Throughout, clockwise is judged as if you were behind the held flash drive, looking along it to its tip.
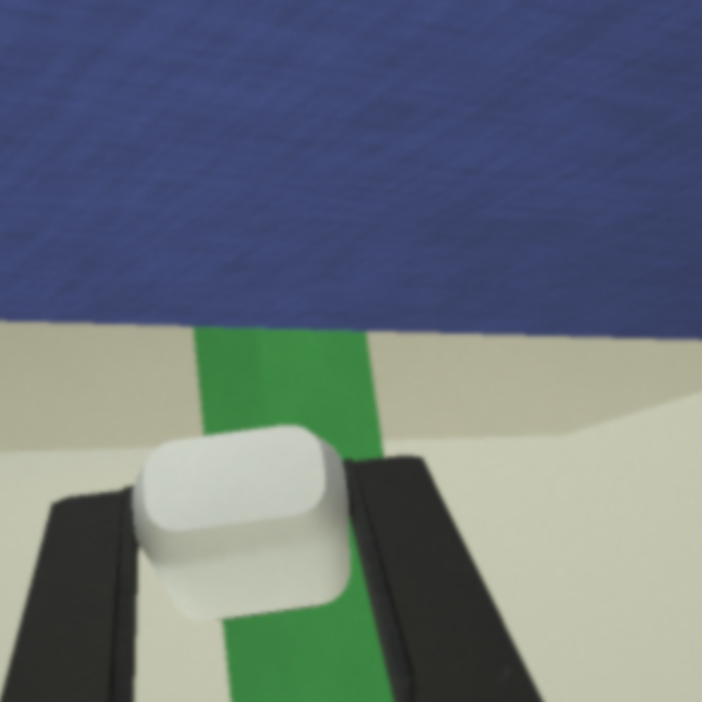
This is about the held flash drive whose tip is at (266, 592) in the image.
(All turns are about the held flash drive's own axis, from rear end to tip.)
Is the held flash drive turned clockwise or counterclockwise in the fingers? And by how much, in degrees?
0 degrees
